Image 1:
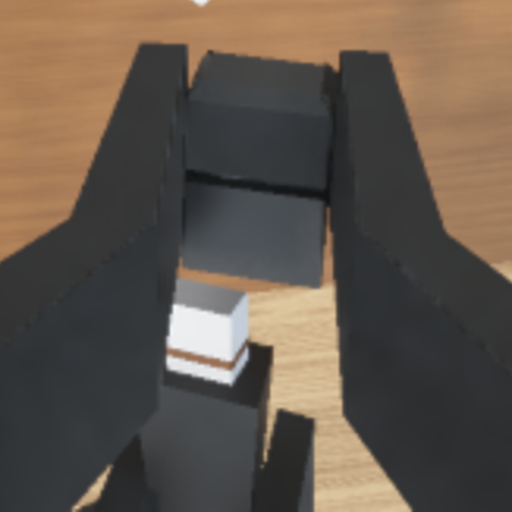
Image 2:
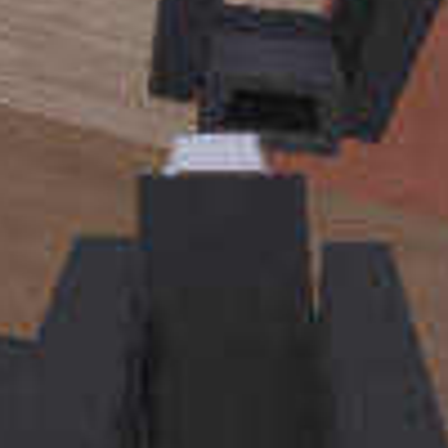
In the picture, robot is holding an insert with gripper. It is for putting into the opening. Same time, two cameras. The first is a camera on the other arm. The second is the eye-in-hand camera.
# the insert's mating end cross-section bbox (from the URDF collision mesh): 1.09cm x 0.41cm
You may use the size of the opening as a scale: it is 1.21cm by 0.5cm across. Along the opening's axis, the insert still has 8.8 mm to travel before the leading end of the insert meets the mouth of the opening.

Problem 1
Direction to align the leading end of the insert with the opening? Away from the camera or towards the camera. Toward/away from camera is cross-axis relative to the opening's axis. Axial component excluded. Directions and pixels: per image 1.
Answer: towards
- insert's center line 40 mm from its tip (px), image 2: (233, 435)
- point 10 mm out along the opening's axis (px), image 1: (252, 317)
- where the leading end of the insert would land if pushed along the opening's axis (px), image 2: (215, 114)
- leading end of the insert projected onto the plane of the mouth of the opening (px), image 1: (205, 236)
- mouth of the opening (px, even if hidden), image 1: (255, 248)
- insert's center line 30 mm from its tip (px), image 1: (206, 469)
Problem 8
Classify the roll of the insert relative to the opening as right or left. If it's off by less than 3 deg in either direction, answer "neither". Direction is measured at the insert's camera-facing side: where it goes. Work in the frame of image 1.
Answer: left
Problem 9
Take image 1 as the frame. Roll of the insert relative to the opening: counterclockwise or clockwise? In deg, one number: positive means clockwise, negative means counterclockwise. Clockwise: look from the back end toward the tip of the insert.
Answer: -6
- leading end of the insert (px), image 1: (202, 296)
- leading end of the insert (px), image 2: (216, 151)
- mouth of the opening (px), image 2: (272, 114)
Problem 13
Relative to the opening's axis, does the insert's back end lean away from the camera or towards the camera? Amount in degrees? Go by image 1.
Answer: away, 4 deg
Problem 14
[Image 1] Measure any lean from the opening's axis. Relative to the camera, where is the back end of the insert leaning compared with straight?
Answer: Away from the camera
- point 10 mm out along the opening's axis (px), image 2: (277, 156)
